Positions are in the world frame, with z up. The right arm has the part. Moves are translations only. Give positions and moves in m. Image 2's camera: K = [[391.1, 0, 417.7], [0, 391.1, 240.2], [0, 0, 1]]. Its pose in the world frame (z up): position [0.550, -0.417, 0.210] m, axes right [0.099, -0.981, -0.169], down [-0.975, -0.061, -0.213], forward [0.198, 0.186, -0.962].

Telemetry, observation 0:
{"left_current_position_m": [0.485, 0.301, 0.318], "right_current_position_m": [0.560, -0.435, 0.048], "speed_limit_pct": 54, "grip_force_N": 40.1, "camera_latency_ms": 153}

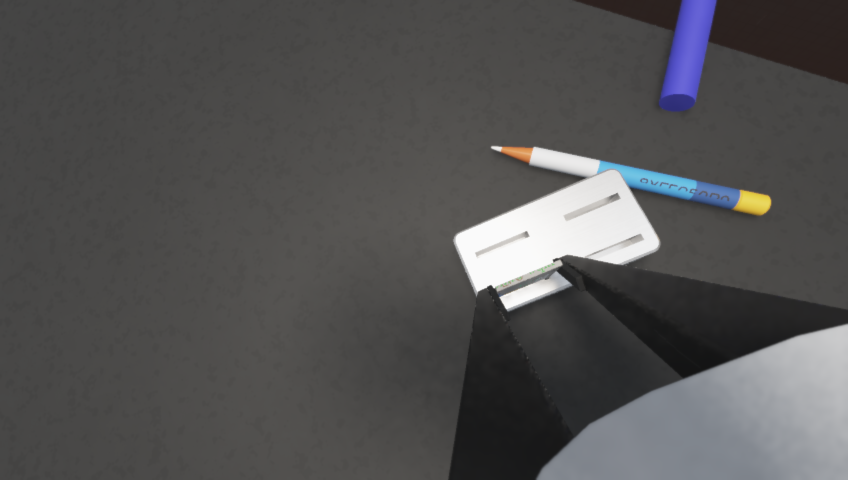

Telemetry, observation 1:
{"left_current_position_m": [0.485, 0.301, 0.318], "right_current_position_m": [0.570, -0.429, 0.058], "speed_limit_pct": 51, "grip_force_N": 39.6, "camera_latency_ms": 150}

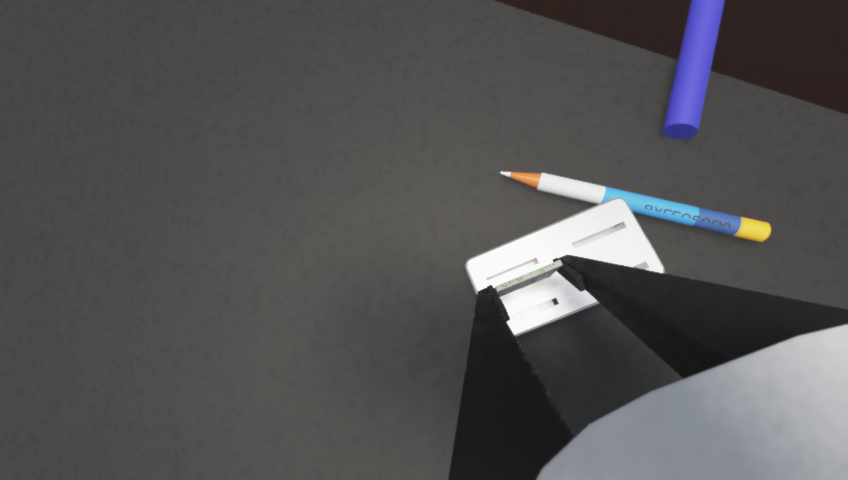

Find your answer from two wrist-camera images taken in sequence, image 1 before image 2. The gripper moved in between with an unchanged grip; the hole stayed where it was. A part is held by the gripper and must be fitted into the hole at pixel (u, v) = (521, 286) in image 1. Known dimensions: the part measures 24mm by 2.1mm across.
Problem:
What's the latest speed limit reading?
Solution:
51%
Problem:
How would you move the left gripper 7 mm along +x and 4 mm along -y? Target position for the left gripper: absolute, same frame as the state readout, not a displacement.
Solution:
[0.492, 0.297, 0.318]
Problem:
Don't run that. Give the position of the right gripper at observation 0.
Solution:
[0.560, -0.435, 0.048]
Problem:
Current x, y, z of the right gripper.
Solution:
[0.570, -0.429, 0.058]
